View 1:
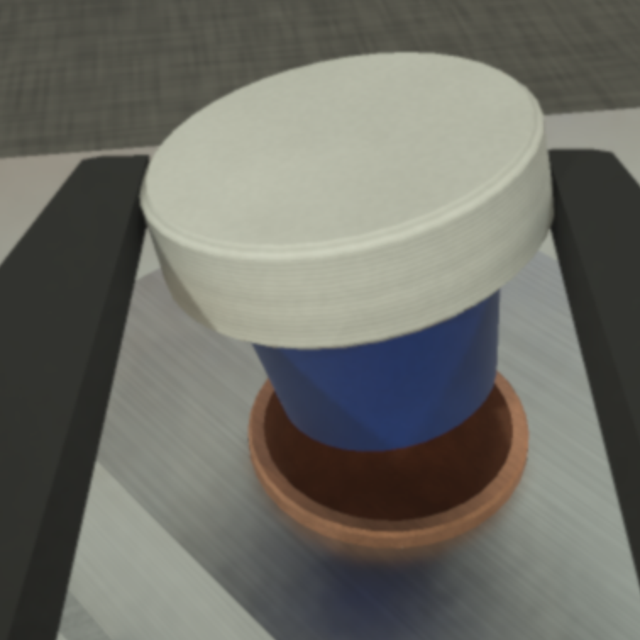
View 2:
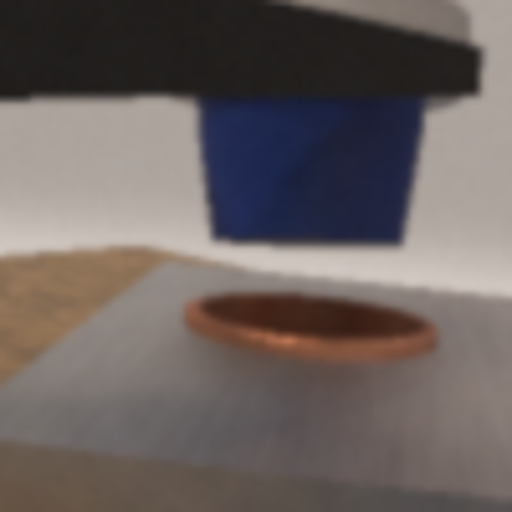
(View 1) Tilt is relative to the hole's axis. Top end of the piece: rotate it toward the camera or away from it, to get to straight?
Toward
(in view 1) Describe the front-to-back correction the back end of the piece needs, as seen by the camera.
Leaning toward the camera
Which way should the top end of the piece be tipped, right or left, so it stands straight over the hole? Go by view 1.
It should be tipped right.
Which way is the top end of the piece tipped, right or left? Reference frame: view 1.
It's tipped left.
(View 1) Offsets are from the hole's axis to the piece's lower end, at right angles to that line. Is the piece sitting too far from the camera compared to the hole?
No
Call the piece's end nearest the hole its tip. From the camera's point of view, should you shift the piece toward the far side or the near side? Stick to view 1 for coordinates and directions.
The far side
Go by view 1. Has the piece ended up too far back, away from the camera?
No
